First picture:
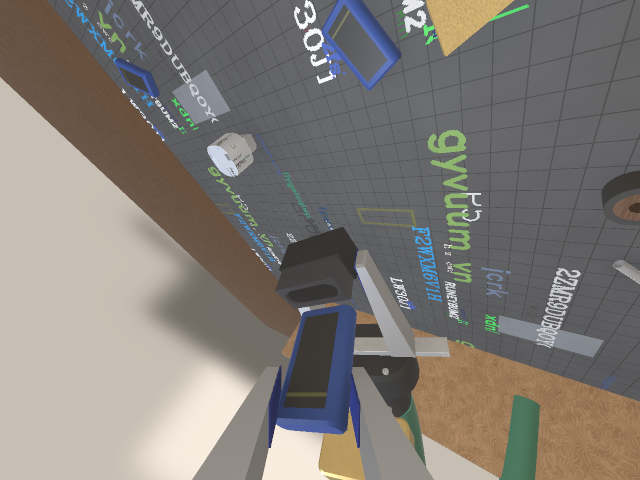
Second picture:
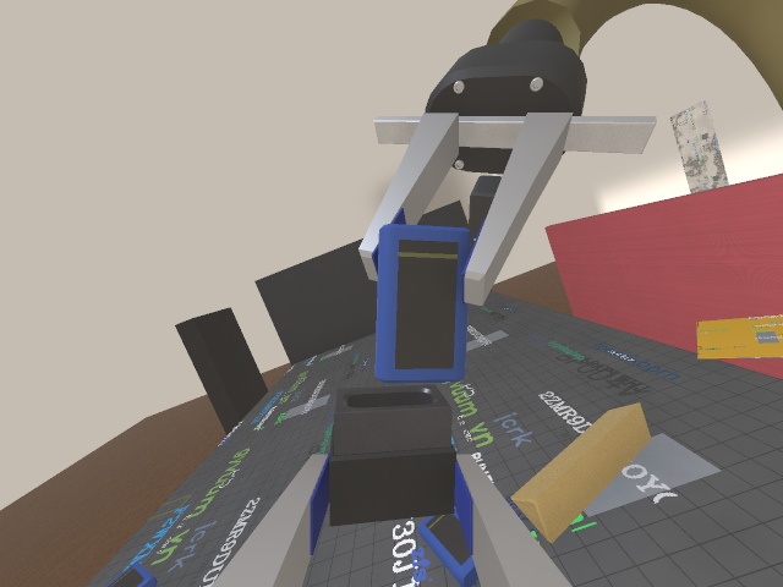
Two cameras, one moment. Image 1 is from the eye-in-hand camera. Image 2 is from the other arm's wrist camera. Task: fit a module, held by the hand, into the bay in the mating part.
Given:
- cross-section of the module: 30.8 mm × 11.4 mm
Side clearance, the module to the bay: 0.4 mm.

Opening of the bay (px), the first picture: [311, 295]
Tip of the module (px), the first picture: [328, 312]
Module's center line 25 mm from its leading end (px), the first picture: [320, 359]
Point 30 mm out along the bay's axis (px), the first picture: [299, 348]
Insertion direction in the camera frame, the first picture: [0.17, -0.69, 0.70]
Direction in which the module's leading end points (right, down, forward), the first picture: [0.18, -0.65, 0.74]
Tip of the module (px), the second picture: [420, 378]
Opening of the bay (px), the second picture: [390, 396]
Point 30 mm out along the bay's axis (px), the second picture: [391, 314]
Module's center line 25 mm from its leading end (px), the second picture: [422, 305]
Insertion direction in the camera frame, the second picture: [-0.01, 1.00, 0.09]
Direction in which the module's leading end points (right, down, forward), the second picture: [-0.03, 1.00, 0.04]
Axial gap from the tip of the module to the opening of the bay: 8.6 mm
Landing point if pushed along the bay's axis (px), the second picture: [419, 402]
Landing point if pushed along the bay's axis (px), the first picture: [331, 298]
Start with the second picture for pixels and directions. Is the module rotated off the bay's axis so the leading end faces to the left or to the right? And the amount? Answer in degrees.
1° left
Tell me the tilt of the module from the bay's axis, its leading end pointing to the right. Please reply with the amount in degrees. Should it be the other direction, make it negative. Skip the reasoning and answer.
-1
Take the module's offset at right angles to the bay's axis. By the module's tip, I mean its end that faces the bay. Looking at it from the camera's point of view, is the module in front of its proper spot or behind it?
front
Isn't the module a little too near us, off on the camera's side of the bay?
Yes
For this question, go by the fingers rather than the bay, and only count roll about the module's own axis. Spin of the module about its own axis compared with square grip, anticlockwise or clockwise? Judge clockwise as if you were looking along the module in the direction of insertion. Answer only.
Anticlockwise
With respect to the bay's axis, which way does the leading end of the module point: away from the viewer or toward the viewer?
Toward
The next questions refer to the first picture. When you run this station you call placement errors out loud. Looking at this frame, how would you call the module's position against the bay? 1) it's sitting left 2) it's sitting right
2
